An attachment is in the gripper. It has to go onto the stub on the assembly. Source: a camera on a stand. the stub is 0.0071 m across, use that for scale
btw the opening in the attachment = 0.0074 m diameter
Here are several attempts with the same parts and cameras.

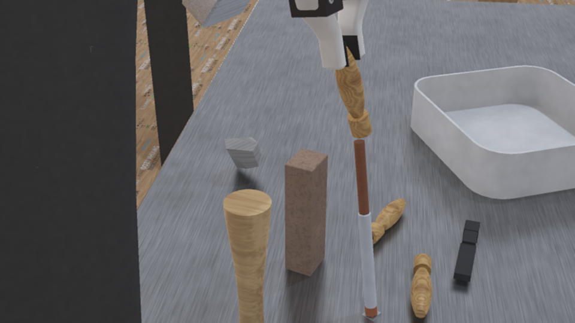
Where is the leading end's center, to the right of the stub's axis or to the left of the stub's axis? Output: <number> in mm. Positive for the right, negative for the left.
2.2
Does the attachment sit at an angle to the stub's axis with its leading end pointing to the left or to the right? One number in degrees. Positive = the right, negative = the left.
8.2

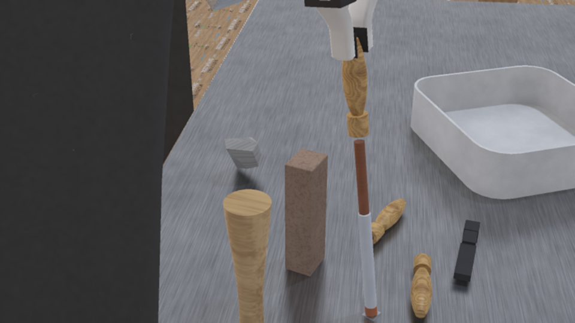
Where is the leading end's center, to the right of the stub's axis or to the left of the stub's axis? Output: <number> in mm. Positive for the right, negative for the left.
0.0
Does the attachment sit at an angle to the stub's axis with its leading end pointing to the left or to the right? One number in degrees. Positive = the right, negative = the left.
0.0

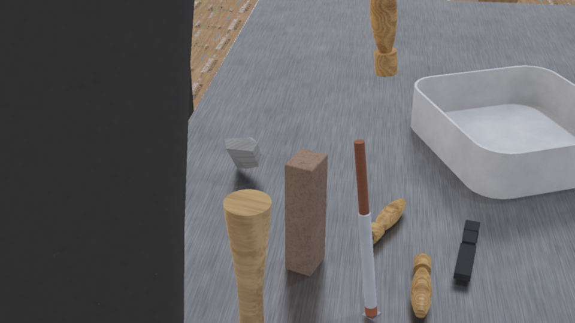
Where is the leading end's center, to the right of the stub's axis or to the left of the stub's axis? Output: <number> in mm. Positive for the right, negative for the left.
19.1
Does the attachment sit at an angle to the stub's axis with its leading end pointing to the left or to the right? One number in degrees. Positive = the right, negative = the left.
-0.1

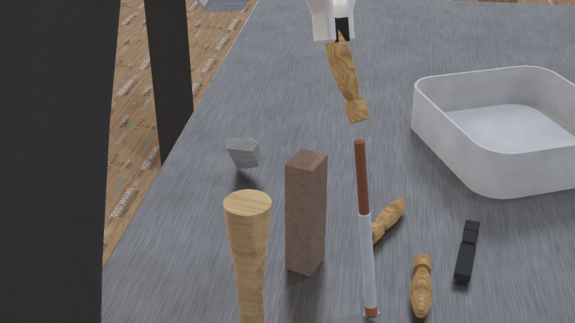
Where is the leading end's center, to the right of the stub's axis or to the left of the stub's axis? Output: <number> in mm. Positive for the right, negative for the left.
1.6
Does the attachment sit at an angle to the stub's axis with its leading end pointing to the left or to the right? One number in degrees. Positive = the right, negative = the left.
13.7

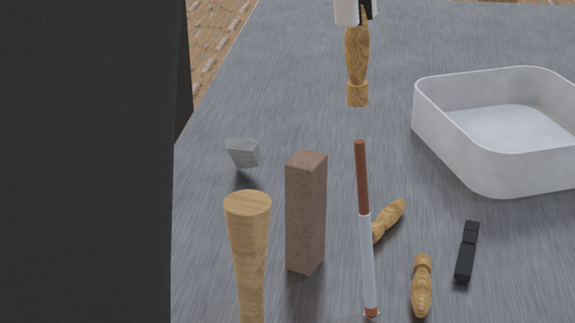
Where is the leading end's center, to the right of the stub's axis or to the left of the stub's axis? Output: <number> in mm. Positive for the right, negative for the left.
0.6
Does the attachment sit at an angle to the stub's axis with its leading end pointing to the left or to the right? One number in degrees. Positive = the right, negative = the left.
-3.3

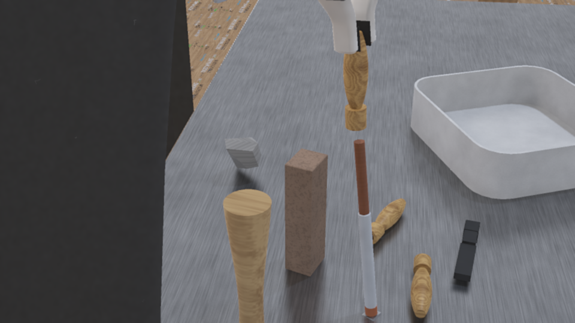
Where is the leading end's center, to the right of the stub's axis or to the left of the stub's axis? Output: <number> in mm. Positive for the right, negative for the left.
-1.5
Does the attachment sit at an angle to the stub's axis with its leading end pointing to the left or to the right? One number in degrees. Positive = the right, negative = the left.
-3.7

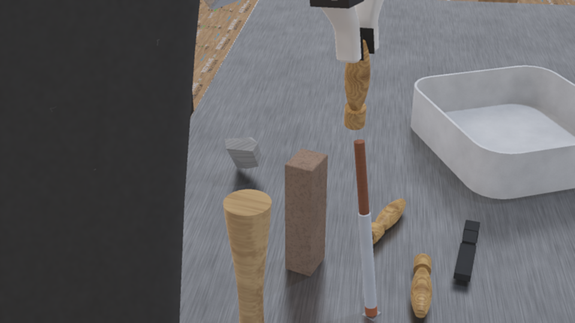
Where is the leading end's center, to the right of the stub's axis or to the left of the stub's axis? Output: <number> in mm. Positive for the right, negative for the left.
-2.1
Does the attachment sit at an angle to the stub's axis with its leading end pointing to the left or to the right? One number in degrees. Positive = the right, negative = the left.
-5.7

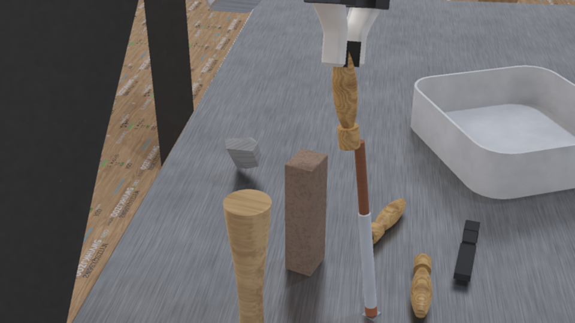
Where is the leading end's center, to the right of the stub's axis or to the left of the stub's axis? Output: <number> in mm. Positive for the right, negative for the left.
-6.3
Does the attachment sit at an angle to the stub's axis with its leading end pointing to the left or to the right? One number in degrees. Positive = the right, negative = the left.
0.2
